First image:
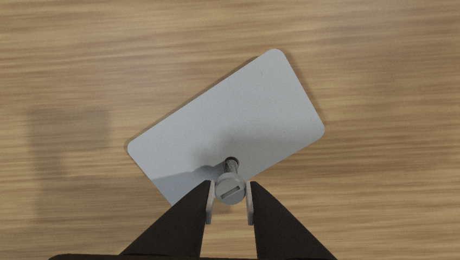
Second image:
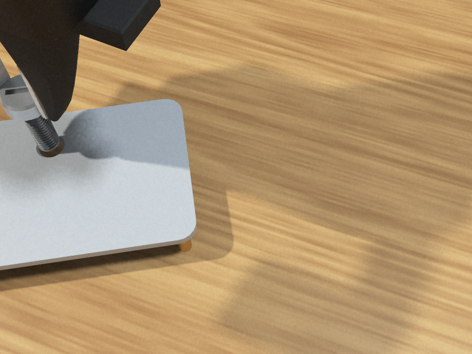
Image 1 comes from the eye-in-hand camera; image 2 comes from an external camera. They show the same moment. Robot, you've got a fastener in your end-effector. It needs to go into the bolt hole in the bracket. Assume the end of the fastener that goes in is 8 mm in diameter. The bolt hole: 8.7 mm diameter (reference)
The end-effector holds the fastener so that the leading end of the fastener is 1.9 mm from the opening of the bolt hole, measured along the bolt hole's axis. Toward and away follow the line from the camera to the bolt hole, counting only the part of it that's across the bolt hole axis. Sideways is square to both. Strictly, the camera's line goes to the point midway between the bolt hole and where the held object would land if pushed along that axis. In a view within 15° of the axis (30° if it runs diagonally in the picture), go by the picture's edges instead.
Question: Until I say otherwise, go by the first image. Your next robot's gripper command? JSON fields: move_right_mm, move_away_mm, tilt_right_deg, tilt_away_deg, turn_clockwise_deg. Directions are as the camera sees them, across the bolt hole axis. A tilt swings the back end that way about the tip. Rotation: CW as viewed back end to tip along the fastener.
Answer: {"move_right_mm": 0.0, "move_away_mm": -0.1, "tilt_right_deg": 0, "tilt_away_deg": 0, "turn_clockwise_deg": 0}
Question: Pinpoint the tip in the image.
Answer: [231, 165]
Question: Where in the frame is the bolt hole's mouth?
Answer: [230, 163]
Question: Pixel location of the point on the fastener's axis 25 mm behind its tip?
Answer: [230, 187]
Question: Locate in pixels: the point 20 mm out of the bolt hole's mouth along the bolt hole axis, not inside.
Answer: [230, 180]
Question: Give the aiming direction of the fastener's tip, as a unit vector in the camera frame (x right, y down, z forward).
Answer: [0.01, -0.28, 0.96]
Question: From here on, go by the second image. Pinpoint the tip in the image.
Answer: [48, 142]
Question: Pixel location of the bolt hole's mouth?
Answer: [50, 146]
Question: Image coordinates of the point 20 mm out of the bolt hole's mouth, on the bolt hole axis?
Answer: [32, 111]
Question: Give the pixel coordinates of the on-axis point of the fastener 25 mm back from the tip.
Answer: [26, 98]
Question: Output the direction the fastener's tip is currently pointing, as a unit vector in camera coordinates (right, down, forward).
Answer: [0.03, 0.52, 0.85]
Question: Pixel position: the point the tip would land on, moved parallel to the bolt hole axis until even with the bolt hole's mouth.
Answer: [50, 145]
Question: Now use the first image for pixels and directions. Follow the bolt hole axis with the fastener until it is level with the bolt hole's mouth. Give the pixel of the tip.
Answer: [231, 164]
